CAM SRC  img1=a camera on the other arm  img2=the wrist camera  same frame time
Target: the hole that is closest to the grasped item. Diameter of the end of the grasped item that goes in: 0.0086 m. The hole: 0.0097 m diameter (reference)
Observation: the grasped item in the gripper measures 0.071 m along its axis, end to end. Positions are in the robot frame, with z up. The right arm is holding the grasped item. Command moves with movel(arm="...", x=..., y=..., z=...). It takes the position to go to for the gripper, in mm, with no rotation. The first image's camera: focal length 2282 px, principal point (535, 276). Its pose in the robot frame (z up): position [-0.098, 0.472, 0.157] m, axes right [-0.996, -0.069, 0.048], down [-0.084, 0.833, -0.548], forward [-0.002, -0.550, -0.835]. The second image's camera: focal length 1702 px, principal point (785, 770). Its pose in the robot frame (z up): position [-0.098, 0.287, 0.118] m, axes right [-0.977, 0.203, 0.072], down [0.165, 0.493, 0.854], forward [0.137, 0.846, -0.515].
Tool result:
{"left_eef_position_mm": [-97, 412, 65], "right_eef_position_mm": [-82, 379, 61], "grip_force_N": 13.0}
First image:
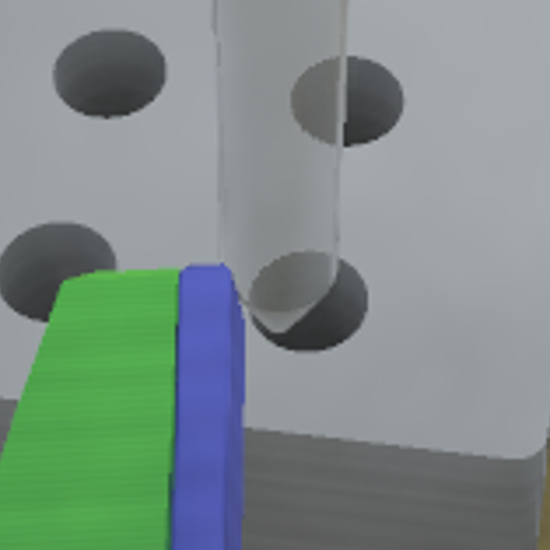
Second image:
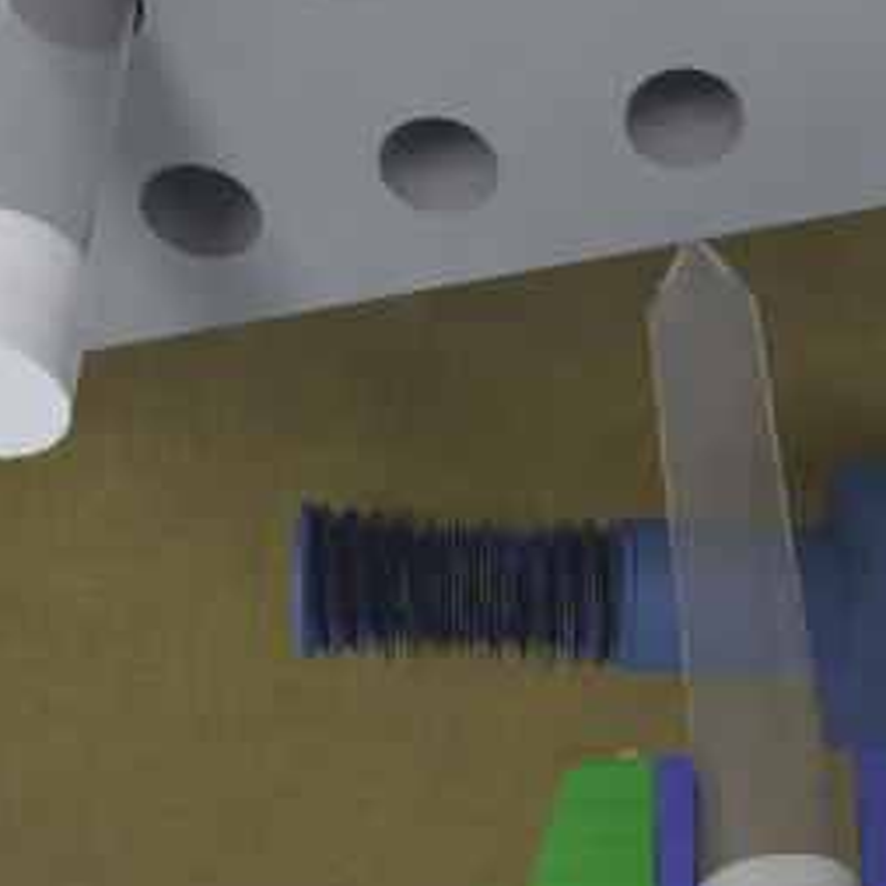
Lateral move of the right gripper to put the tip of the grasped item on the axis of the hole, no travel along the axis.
movel(arm="right", x=-83, y=372, z=61)

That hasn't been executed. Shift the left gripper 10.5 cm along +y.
movel(arm="left", x=-97, y=517, z=65)

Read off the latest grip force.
13.0 N
